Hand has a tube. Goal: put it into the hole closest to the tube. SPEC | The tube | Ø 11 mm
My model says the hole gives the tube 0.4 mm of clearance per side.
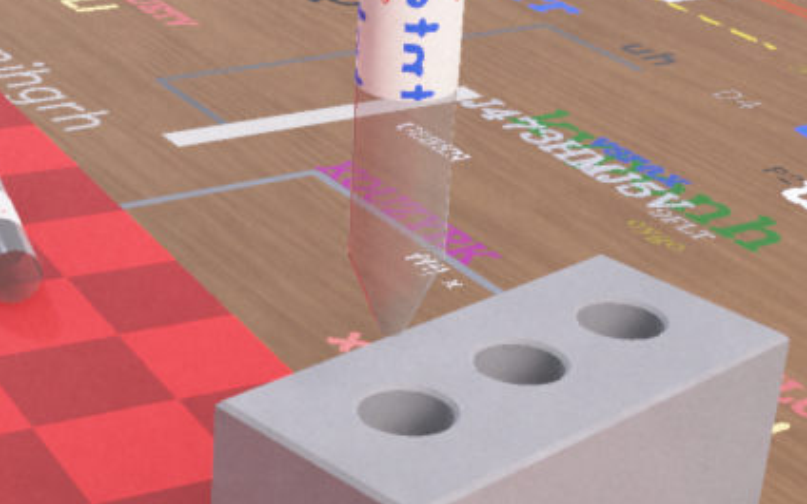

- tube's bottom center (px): [391, 330]
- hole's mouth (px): [406, 409]
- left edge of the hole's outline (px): [357, 404]
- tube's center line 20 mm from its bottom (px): [401, 171]
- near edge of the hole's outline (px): [404, 433]
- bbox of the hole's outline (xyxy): [357, 385, 454, 433]
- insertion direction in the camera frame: [-0.08, 0.89, 0.45]
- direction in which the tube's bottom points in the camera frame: [-0.05, 0.88, 0.48]
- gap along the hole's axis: 12.1 mm
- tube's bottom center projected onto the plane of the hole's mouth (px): [383, 422]
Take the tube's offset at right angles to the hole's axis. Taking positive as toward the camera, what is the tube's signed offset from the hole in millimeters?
+3.7 mm
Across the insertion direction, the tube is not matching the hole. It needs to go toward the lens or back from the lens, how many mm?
Back from the lens, 3.7 mm.
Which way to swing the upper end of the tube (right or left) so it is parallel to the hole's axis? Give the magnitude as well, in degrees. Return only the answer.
1.3 degrees right
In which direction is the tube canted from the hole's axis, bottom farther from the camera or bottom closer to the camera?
farther
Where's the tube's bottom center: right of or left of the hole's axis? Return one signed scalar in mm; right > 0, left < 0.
-2.5
